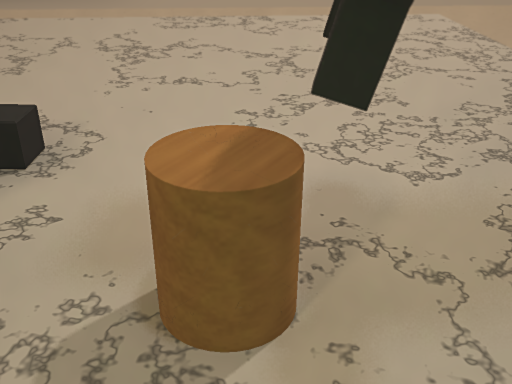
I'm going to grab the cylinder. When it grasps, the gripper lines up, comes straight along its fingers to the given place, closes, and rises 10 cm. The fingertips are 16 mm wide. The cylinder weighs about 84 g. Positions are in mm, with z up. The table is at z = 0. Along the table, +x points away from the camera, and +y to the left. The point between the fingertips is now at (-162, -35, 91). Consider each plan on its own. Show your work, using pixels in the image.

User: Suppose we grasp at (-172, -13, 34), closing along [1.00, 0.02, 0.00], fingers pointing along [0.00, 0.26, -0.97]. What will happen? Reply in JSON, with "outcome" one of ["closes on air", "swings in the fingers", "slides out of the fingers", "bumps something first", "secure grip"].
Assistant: Open fingertips: (267, 189) and (273, 276)
Their height above the table: 34 mm
Way in: clear.
The fingers overlap it by 31 mm from their tips.
Width at the pads: 49 mm
Once gripped, the pads press on it about 20° from head-on.
Weight: about 84 g
Center of mass: (226, 233)
The pads can hold that.
Answer: {"outcome": "secure grip"}

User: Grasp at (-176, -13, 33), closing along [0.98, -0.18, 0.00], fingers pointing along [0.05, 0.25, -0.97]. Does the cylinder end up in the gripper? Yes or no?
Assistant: Open fingertips: (256, 285) and (281, 196)
Their height above the table: 33 mm
Way in: clear.
The fingers overlap it by 32 mm from their tips.
Width at the pads: 49 mm
Once gripped, the pads press on it about 20° from head-on.
Weight: about 84 g
Center of mass: (226, 233)
The pads can hold that.
Answer: Yes

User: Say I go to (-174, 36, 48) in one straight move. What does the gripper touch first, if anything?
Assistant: Path of the gripper's tip: (341, 63) to (129, 197)
Height above the table: 91 mm to 48 mm
After 51 mm, a finger hits the cylinder at (214, 191).
Answer: The cylinder

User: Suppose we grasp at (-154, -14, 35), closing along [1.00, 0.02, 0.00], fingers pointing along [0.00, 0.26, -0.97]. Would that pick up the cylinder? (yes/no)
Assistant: Open fingertips: (268, 168) and (275, 241)
Their height above the table: 35 mm
Way in: a finger hits the cylinder at (299, 169).
Answer: no

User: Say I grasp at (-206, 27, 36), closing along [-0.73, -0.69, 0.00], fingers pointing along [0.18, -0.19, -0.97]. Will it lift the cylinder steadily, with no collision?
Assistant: Open fingertips: (95, 242) and (201, 330)
Their height above the table: 36 mm
Way in: clear.
Between the pads: nothing. They close 6 mm to the side of it.
Answer: No

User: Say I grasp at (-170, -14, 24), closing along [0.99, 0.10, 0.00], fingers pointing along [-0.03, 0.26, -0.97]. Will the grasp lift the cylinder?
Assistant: Open fingertips: (264, 207) and (285, 296)
Their height above the table: 24 mm
Way in: clear.
The fingers overlap it by 40 mm from their tips.
Width at the pads: 48 mm
Once gripped, the pads press on it about 25° from head-on.
Weight: about 84 g
Center of mass: (226, 233)
The pads can hold that.
Answer: Yes
